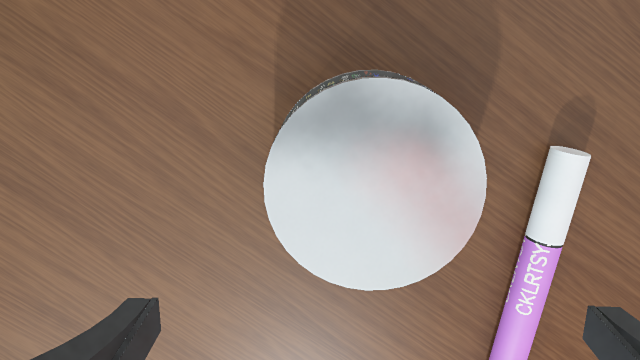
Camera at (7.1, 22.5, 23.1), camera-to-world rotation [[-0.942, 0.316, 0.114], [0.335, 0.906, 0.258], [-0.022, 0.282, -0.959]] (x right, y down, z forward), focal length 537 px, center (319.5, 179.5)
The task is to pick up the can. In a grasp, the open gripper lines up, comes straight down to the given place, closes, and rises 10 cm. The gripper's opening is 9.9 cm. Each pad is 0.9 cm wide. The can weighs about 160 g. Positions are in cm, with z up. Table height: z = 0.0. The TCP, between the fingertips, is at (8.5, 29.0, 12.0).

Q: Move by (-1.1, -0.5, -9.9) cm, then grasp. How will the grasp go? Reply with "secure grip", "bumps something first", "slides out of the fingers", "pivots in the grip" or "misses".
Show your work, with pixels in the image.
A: Open fingertips: (254, 169) and (498, 172)
Their height above the table: 2.0 cm
Way in: clear.
The fingers overlap it by 1.5 cm from their tips.
Width at the pads: 8.4 cm
Once gripped, the pads press on it head-on.
Weight: about 160 g
Center of mass: (371, 177), 0.4 cm horizontally from the middle of where it's gripped
The pads can hold that.
Answer: secure grip

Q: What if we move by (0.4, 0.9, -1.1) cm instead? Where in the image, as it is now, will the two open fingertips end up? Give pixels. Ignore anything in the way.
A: (175, 323) and (557, 331)

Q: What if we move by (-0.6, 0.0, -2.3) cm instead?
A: (204, 264) and (568, 271)
